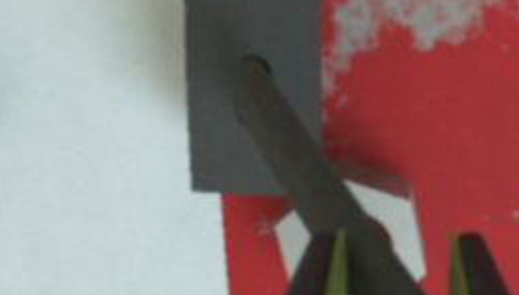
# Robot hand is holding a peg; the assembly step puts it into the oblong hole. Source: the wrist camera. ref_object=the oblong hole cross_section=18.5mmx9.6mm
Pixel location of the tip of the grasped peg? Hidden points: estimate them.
(248, 87)

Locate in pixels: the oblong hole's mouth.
(253, 92)

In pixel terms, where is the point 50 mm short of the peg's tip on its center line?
(328, 212)

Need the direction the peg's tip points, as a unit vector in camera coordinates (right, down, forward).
[-0.45, -0.47, 0.76]

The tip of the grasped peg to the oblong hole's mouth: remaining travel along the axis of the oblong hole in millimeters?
5 mm

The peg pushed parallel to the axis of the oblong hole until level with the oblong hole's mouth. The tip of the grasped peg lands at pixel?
(251, 84)

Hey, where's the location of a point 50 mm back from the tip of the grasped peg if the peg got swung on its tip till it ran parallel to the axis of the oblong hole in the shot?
(197, 140)

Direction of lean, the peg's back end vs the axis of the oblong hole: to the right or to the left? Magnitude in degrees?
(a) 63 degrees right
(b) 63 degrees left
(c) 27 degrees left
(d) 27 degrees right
d

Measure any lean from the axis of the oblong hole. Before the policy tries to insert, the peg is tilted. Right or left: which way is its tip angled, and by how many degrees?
Left, 27 degrees

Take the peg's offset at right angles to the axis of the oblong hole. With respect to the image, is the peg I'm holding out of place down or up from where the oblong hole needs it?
up

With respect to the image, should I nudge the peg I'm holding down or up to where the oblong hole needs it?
down

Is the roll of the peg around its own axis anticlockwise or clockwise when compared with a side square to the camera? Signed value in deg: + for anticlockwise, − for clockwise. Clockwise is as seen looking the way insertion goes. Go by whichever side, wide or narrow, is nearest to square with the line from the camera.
-27

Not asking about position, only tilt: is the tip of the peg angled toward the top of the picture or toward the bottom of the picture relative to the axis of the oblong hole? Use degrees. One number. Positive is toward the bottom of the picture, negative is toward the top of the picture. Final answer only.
-19

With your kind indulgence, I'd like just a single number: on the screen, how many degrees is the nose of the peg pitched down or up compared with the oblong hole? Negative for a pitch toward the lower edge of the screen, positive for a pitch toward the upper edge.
+19°
